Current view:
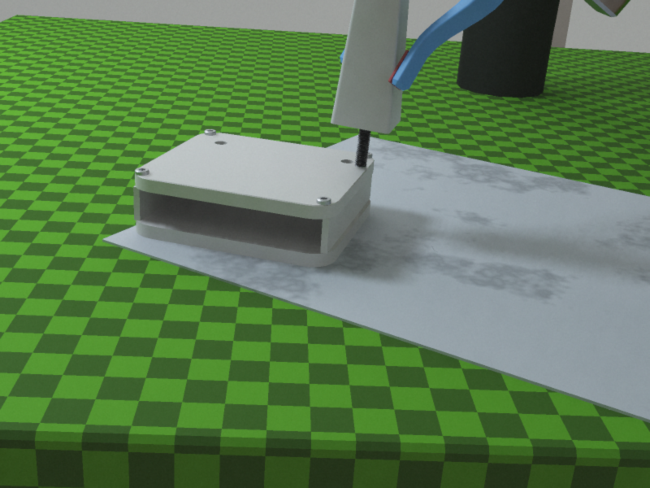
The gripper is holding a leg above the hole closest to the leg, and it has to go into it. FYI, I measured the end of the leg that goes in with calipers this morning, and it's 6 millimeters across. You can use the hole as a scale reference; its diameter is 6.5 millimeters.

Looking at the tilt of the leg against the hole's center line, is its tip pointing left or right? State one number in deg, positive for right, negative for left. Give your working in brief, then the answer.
Tip at (360, 165)
50 mm back along its center line: (373, 63)
If it were straight, that would be at (369, 62)
The difference has a component of 4.9 px right
At about 2.17 px/mm, that's 4.9 / 2.17 = 2.3 mm
Its back end leans asin(2.3 / 50) = 3° that way, so its tip points left
So: -3

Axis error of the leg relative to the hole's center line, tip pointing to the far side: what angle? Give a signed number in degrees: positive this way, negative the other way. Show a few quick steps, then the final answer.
If it were straight, the leg would be seen about 73° from end-on
It's seen about 71° from end-on
Its back end leans 73 - 71 = 2° to the near side, so its tip points to the far side
So: 2

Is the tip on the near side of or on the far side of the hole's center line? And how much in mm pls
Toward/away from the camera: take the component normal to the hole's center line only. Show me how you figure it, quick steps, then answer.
Tip at (360, 165), hole at (347, 161)
Gap along the axis ≈ 1.0 mm
Pushed straight in, it lands at (360, 167)
Its miss has a component of 5.2 px to the near side
Scale that way ≈ 0.6 px/mm
Offset = 5.2 / 0.6 = 8.7 mm
So: 8.7 mm to the near side

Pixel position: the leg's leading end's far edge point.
(360, 163)

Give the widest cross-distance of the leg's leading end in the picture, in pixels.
12

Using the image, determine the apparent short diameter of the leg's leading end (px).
4

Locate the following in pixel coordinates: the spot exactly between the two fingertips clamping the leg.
(371, 76)

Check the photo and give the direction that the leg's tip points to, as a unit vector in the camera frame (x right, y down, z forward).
[-0.11, 0.91, 0.41]

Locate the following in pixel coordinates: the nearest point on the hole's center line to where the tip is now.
(347, 159)
